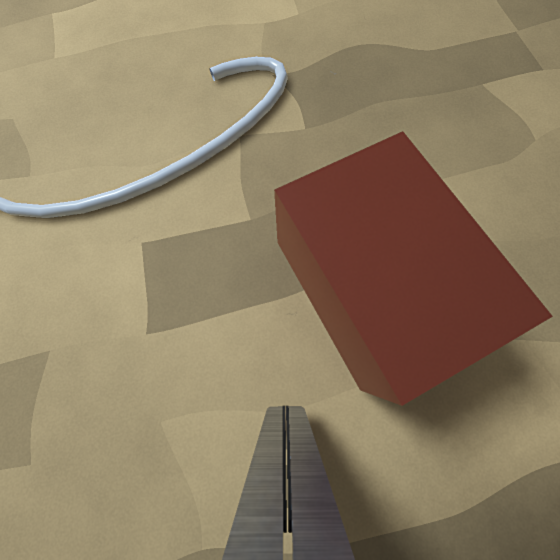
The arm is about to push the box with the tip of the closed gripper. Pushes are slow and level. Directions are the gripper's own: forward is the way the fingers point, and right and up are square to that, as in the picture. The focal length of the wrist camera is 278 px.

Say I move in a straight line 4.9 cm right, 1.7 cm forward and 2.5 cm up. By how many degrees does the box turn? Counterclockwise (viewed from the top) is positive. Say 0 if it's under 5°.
44

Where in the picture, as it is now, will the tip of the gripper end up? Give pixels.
(425, 313)

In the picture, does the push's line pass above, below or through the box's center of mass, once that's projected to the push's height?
Below it
